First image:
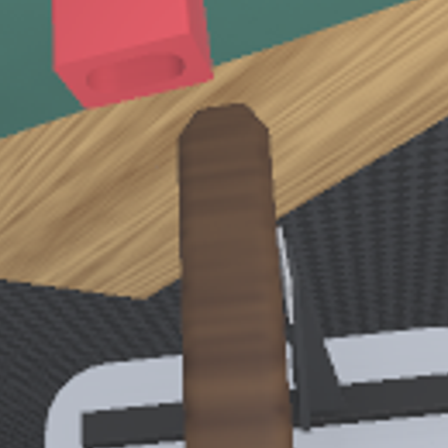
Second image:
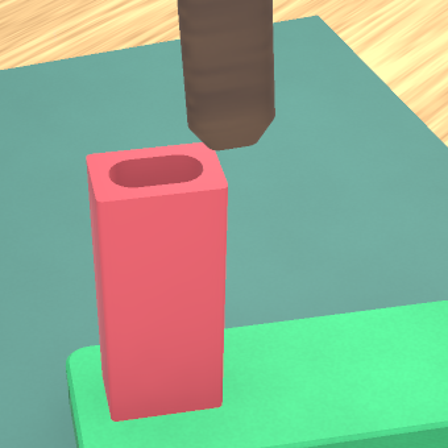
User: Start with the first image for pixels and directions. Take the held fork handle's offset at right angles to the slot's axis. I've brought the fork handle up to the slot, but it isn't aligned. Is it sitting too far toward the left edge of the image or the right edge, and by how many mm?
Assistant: The right edge, 12.3 mm
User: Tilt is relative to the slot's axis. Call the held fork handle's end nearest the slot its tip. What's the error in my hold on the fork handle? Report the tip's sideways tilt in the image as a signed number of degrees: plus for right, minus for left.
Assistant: 4.1°
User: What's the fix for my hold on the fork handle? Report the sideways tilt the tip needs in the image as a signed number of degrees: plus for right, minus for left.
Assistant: -4.1°
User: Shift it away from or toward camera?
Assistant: Toward
